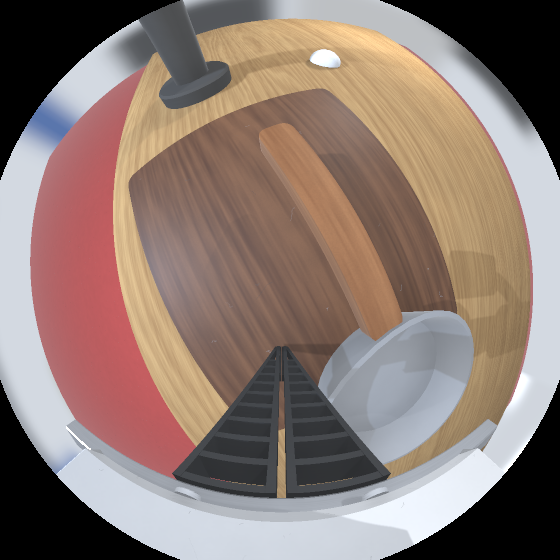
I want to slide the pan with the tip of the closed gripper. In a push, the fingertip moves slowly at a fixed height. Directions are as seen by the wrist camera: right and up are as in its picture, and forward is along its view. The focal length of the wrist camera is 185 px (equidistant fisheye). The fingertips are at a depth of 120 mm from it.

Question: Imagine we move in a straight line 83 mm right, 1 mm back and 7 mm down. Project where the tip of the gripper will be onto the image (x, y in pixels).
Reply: (388, 349)

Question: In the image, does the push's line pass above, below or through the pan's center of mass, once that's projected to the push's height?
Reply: Above it

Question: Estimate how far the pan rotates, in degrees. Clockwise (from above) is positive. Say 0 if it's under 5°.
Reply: 25

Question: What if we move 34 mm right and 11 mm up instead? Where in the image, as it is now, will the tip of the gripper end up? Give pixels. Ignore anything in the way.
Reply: (330, 332)

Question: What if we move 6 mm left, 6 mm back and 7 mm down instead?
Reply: (273, 362)
